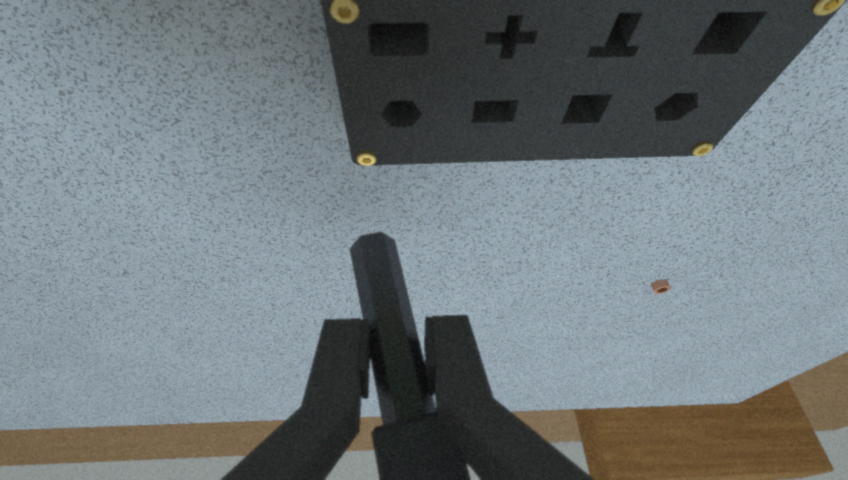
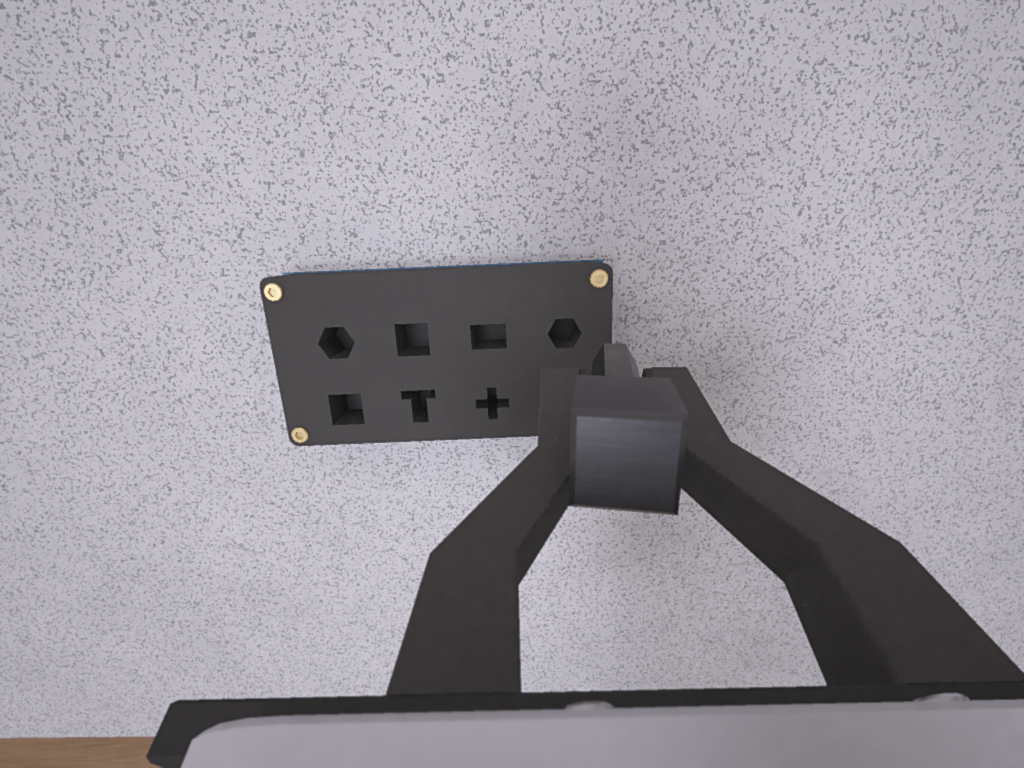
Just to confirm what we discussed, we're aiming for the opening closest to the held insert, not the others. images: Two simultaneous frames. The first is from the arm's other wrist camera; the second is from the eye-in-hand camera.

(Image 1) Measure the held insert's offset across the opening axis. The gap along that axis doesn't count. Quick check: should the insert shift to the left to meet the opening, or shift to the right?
It should shift to the right.

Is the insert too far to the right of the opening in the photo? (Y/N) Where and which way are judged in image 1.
N

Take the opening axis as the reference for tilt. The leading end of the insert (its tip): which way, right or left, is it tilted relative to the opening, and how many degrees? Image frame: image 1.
Left, 11°

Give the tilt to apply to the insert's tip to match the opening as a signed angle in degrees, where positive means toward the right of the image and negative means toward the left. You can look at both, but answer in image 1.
+11°

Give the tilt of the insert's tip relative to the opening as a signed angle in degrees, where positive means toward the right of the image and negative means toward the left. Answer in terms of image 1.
-11°
